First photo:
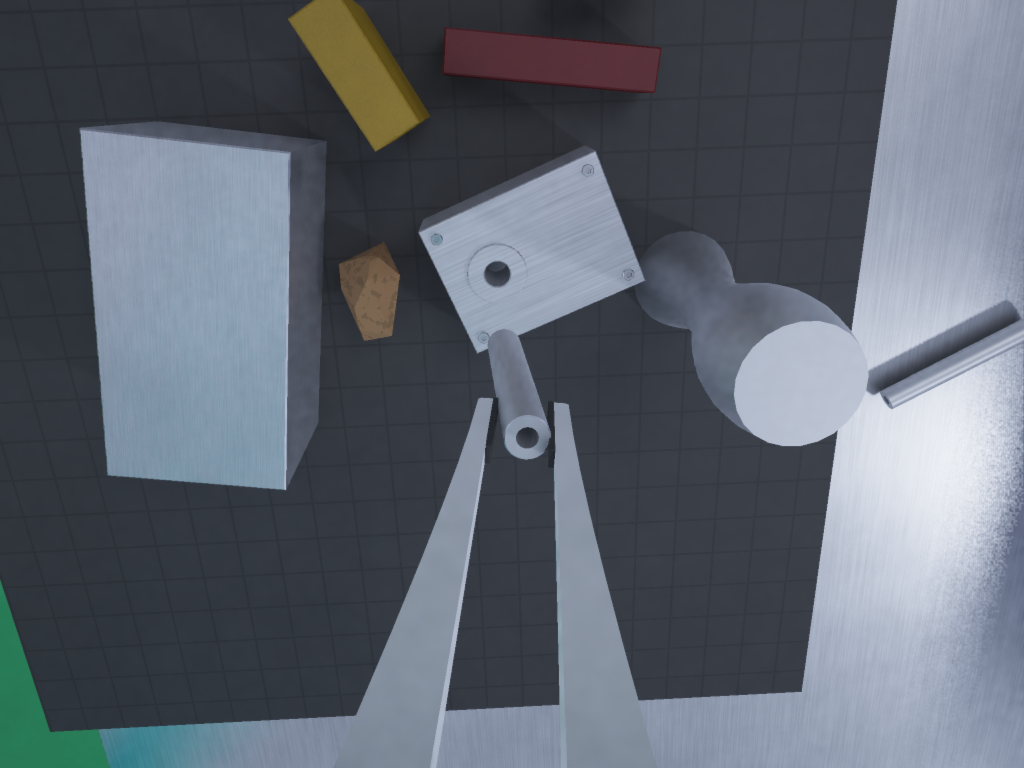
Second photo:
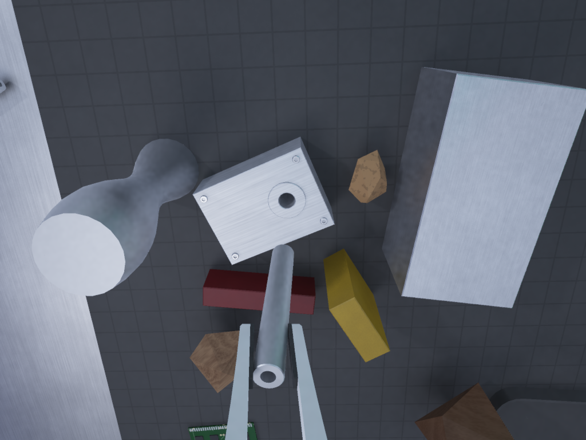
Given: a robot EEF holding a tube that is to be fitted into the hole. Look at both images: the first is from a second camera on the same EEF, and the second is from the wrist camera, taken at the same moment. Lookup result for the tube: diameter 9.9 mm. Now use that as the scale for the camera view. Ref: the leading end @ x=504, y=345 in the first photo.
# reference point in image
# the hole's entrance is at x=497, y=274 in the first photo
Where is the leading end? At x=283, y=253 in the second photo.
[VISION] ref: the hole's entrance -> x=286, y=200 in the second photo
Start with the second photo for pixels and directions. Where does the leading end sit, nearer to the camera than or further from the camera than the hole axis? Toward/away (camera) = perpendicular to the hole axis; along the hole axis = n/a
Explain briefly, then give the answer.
The second photo: leading end at x=283, y=253, hole at x=286, y=200
The first photo: leading end at x=504, y=345, hole at x=497, y=274
Let g be the gap along the axis, d the offset away from the second photo's camera, and s the offset to the right in the second photo
s ≈ 0.0 mm
In the second photo it looks 24.1 mm out along the axis: 0.35 g + 0.94 d = 24.1
In the first photo it looks 21.2 mm out along the axis: 0.23 g - 0.96 d - 0.18 s = 21.2
Solving: g = 78.0 mm, d = -3.4 mm
=> nearer

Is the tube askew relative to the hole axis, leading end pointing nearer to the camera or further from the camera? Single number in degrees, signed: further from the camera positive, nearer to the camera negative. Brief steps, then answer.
If it were straight, the tube would be seen about 27° from end-on
It's seen about 31° from end-on
Its back end leans 31 - 27 = 4° further from the camera, so its leading end points nearer to the camera
=> -4
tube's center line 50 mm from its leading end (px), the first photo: x=518, y=400
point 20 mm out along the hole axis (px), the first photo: x=498, y=286
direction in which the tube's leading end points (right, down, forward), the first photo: [-0.06, -0.30, 0.95]
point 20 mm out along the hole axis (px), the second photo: x=286, y=212
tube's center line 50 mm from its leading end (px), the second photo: x=274, y=326
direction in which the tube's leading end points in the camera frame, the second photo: [0.05, -0.42, 0.90]
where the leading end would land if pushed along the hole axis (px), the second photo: x=287, y=195
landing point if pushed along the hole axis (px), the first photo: x=496, y=282
